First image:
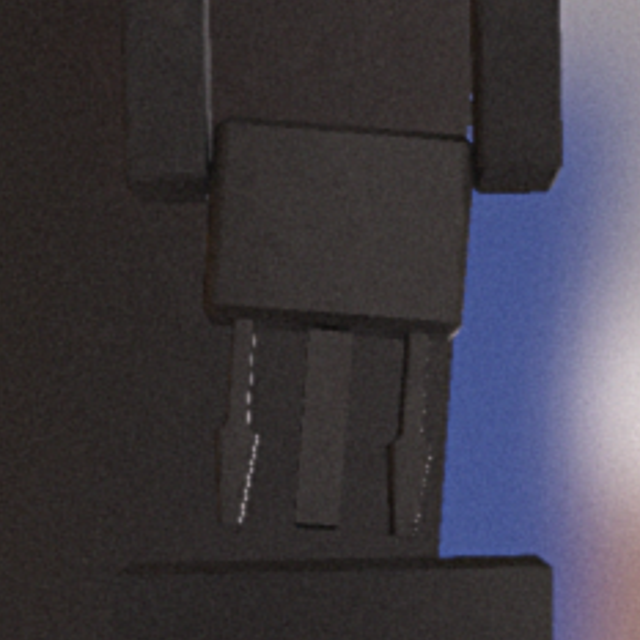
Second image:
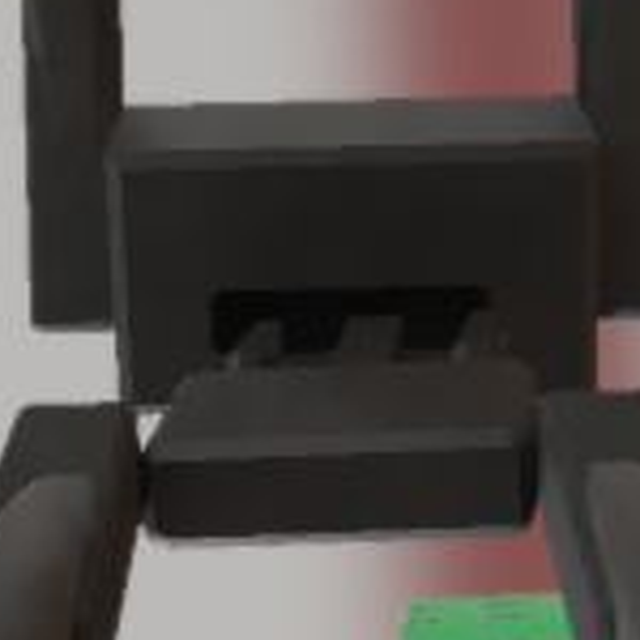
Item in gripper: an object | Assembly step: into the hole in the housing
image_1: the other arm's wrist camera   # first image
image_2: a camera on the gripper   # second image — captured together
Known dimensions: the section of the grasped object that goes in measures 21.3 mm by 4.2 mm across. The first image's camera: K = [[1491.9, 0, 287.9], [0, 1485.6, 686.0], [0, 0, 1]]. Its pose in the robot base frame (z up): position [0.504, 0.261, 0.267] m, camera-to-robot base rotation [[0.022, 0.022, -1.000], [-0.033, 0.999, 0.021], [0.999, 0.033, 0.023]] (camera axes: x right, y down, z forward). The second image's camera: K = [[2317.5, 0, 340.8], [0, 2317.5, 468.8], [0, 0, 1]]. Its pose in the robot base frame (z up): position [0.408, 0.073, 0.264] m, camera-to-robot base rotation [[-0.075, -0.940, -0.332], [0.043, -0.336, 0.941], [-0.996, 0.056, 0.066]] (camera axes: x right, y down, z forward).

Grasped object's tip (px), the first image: [315, 530]
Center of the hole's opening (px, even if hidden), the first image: [337, 566]
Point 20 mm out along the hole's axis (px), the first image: [333, 363]
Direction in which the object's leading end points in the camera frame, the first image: [-0.07, 1.00, 0.06]
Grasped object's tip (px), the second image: [377, 341]
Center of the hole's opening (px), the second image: [350, 320]
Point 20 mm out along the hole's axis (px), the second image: [353, 395]
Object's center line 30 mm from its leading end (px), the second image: [345, 453]
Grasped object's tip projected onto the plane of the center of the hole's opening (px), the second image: [376, 328]
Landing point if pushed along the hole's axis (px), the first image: [316, 567]

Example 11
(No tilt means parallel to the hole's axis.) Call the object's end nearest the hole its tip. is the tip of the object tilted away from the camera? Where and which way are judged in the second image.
yes

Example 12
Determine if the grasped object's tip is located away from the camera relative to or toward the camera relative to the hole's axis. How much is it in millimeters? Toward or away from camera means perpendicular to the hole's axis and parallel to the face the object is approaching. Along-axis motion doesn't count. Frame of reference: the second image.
Away, 0.9 mm

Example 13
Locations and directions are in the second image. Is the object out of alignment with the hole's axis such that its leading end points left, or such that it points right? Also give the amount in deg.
Right, 5°

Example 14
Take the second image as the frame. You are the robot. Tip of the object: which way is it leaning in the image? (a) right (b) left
a

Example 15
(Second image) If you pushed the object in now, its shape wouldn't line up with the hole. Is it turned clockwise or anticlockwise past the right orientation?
It's turned anticlockwise past it.

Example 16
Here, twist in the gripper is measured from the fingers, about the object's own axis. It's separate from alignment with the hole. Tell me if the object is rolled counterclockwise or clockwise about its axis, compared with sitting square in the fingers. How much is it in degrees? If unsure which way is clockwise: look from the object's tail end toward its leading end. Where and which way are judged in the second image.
Counterclockwise, 3°
